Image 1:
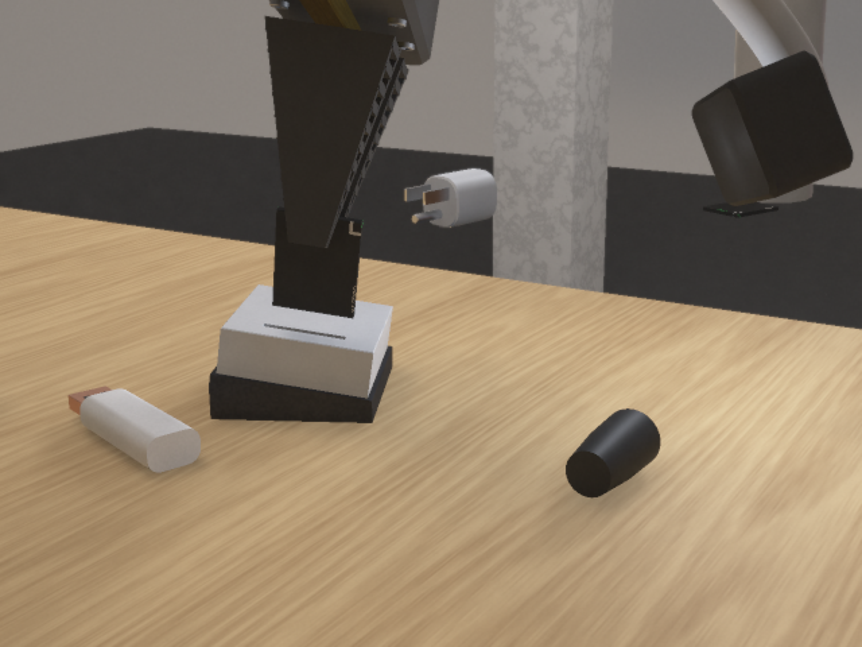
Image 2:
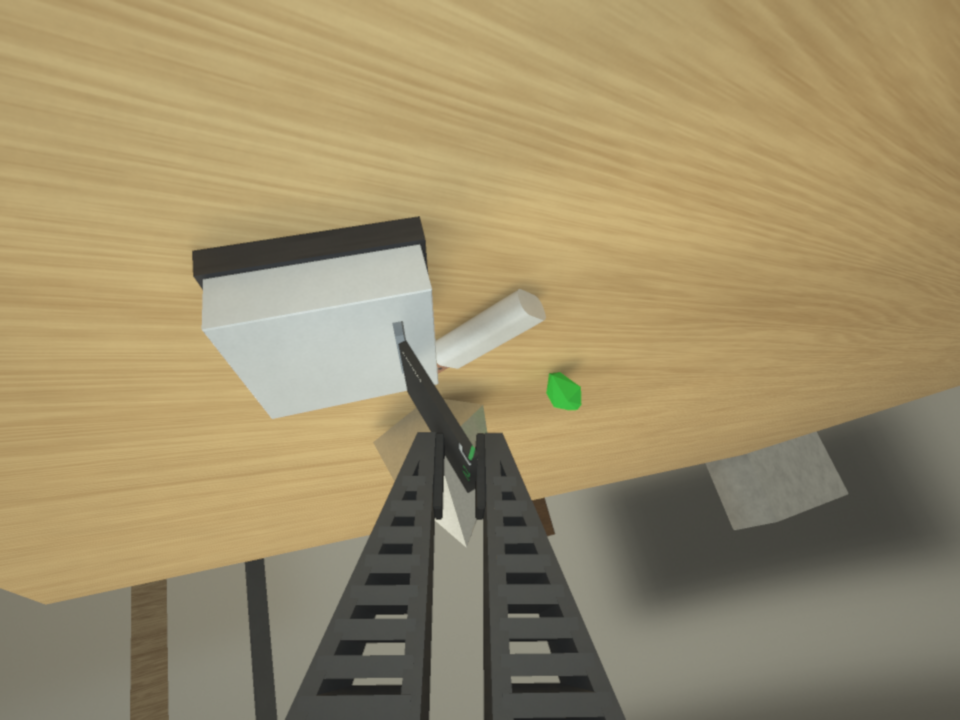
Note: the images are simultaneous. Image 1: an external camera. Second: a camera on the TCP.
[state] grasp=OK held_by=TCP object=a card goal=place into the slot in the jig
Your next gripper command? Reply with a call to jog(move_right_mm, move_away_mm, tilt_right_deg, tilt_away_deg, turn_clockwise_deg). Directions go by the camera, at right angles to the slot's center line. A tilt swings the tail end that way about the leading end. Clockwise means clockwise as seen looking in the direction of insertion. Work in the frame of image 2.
jog(0.0, 1.9, -17, 0, 0)
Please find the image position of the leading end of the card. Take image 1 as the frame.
[313, 310]
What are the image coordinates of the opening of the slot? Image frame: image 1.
[304, 331]
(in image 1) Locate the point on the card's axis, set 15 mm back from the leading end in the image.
[316, 266]
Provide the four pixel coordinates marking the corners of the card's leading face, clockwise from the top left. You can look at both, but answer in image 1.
[273, 302], [354, 315], [353, 319], [272, 305]
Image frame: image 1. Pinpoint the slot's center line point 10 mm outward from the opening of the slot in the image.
[308, 299]
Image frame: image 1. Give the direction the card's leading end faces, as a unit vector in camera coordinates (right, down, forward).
[-0.11, 0.82, 0.56]
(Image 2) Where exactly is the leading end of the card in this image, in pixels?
[406, 367]
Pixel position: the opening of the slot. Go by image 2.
[402, 349]
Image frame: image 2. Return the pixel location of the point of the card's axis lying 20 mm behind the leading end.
[446, 432]
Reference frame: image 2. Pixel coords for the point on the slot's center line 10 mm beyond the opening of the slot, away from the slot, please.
[409, 382]
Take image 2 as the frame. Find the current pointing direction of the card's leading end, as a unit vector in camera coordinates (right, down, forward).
[-0.52, -0.74, 0.42]
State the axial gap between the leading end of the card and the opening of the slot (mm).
6.8
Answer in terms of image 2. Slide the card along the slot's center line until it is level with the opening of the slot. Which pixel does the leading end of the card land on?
[401, 345]
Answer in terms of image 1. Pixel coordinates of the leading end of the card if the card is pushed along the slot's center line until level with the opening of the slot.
[310, 332]
